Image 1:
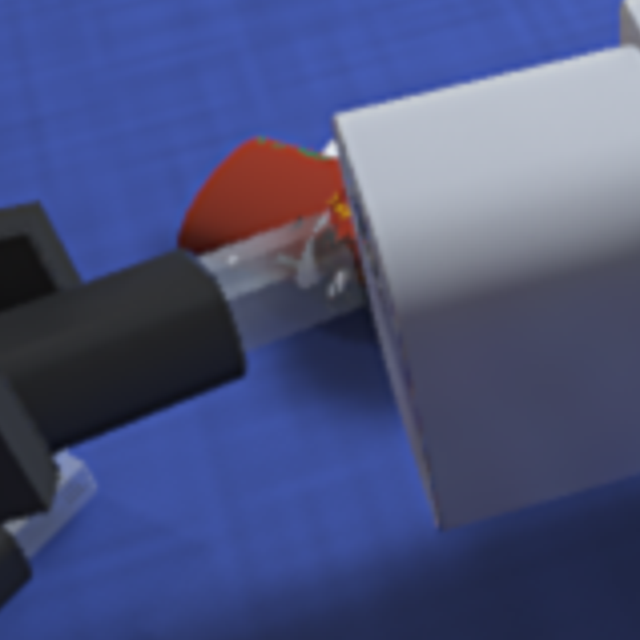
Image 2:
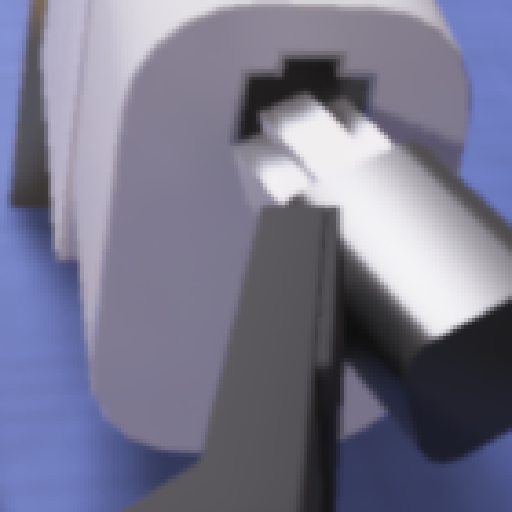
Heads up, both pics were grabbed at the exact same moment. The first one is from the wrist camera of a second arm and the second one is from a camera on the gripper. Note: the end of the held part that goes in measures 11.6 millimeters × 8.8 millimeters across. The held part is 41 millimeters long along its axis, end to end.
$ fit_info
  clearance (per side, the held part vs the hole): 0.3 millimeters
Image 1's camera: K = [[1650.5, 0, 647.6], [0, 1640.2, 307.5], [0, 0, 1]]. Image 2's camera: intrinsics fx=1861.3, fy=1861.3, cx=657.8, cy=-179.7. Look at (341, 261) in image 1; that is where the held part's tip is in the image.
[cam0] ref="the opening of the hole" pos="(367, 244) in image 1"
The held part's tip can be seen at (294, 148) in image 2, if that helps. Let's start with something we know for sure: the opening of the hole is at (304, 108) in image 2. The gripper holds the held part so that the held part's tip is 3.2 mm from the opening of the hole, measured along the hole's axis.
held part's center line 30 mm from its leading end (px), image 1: (82, 362)
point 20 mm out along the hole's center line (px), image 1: (188, 290)
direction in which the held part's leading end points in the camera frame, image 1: [0.84, -0.37, 0.41]
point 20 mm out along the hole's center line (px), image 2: (339, 219)
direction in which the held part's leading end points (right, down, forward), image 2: [-0.55, -0.29, 0.78]
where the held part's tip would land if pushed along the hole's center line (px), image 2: (289, 132)
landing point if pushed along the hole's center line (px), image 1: (368, 254)
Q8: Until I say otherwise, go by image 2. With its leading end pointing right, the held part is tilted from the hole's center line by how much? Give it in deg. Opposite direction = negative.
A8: -14.7
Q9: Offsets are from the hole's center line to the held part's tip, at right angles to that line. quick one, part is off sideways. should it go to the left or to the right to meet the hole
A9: to the right
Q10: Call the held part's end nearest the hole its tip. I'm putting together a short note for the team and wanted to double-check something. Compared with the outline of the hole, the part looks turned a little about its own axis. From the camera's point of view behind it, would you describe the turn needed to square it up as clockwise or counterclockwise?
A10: Clockwise
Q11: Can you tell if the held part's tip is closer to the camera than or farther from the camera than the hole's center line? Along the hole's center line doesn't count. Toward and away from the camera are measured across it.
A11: farther
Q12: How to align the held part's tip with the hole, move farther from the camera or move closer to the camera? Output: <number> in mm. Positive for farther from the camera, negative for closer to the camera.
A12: -2
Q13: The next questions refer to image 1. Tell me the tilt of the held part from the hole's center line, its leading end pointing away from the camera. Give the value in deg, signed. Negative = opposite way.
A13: +13.3
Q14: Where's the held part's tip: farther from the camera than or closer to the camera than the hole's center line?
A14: farther
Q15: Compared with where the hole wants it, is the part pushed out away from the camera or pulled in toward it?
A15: Pushed out
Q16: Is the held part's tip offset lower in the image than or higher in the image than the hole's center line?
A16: lower
